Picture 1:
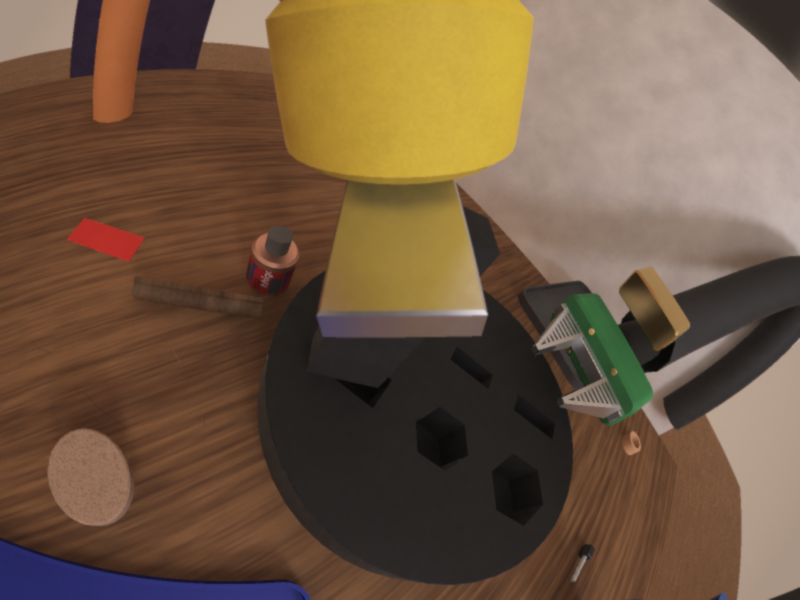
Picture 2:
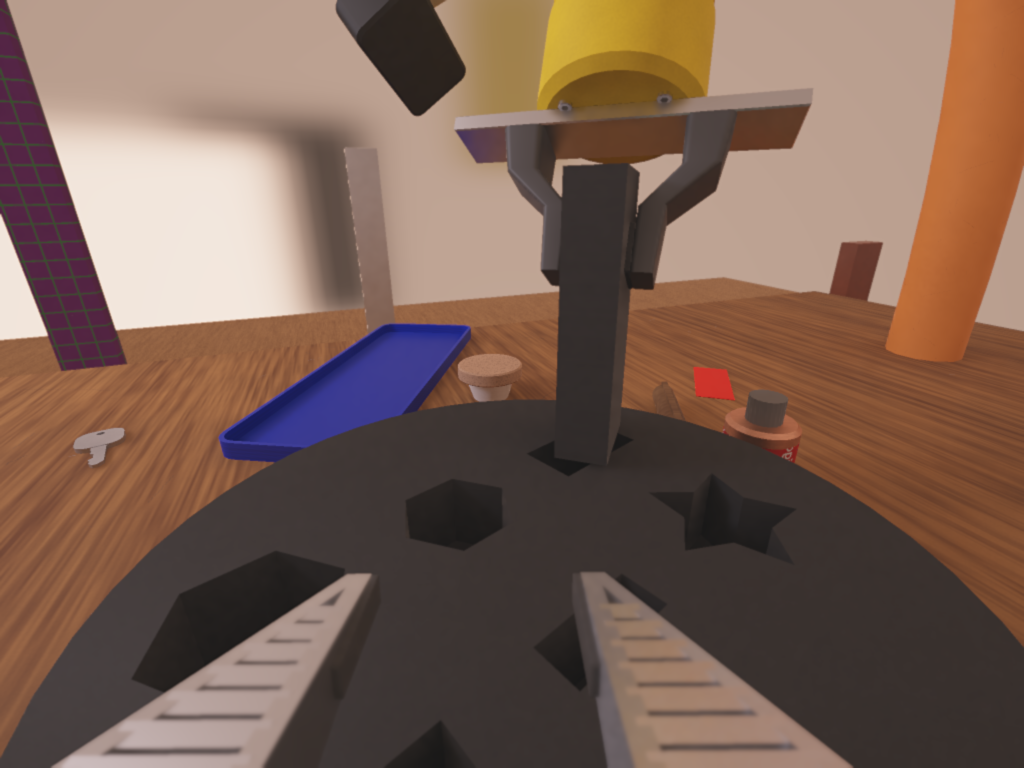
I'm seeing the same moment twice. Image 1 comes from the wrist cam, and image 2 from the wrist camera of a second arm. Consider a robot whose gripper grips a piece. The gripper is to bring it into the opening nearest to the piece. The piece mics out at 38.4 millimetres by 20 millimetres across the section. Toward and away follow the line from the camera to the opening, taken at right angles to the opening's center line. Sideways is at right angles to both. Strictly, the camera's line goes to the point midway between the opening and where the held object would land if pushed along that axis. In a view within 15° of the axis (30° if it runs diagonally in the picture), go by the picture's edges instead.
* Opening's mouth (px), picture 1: (352, 370)
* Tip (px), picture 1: (344, 363)
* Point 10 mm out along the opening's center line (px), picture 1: (359, 361)
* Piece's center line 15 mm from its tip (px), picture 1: (354, 349)
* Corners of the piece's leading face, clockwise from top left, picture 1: (312, 338), (379, 355), (378, 387), (306, 371)
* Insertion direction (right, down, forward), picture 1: [-0.46, 0.59, 0.66]
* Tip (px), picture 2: (589, 439)
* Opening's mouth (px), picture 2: (581, 446)
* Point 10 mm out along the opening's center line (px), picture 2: (582, 424)
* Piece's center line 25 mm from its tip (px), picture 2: (592, 382)
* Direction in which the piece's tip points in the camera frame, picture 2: [0.01, 0.94, 0.34]
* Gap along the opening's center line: 1 mm
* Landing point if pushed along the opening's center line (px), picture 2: (589, 441)
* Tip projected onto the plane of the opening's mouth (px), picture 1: (344, 364)

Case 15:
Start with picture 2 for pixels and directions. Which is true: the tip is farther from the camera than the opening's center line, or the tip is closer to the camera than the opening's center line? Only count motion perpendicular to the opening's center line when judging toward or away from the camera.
Farther

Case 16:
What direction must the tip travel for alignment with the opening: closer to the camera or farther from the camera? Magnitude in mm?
4 mm closer

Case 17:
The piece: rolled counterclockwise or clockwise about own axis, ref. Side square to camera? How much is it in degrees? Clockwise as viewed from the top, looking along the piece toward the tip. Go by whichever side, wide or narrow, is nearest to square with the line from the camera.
9° clockwise

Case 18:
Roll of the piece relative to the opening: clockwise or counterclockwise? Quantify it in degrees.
29° counterclockwise

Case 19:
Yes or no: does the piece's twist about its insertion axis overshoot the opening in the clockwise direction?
No

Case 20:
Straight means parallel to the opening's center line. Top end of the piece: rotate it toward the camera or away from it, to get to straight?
Toward

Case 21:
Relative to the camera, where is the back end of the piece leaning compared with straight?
Away from the camera
